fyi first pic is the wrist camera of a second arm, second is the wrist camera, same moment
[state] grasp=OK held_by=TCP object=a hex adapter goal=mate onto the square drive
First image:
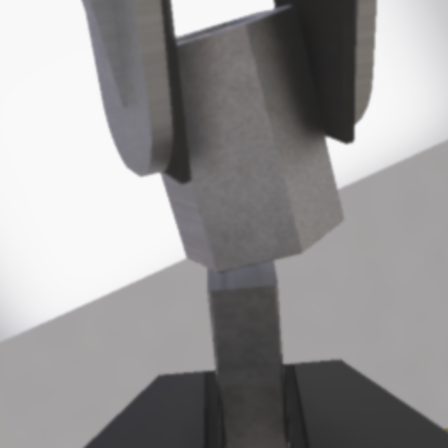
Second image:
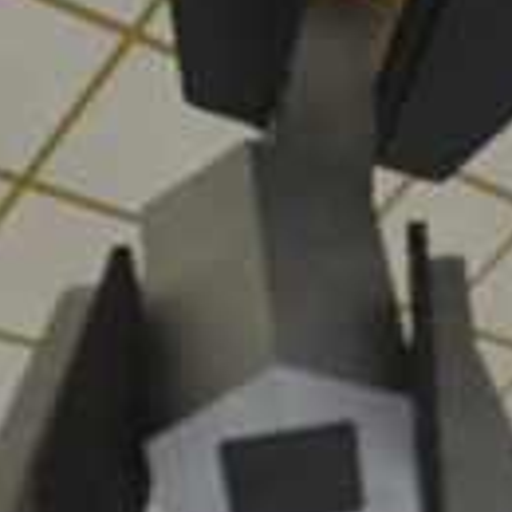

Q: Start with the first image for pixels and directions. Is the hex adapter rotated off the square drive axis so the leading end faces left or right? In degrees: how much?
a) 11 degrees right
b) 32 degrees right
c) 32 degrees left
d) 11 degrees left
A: a
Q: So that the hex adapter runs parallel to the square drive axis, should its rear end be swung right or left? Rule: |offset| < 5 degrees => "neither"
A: right
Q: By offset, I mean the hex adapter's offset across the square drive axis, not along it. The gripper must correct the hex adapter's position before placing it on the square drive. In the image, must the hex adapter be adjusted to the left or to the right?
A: To the left
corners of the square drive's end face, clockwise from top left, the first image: [207, 265], [273, 259], [278, 284], [206, 291]
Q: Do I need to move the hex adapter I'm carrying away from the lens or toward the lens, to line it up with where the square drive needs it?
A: I need to move it toward the lens.
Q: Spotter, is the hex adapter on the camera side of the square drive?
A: No
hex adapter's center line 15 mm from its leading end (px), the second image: [278, 359]
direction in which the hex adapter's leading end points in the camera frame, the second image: [-0.17, -0.59, 0.79]
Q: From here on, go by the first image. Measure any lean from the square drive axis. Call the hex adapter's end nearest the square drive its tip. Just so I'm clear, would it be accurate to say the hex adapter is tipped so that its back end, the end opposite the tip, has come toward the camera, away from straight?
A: No
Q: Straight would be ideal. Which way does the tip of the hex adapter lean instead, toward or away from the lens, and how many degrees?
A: Toward the lens, 3°
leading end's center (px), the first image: [264, 241]
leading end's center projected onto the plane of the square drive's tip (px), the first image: [266, 270]
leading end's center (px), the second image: [262, 240]
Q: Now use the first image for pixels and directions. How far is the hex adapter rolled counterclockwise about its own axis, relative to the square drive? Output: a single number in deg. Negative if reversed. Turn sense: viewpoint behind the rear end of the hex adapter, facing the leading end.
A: 24
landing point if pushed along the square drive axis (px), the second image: [266, 215]
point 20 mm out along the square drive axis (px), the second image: [292, 354]
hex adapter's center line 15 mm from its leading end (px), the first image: [234, 131]
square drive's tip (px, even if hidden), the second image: [306, 220]
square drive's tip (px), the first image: [241, 274]
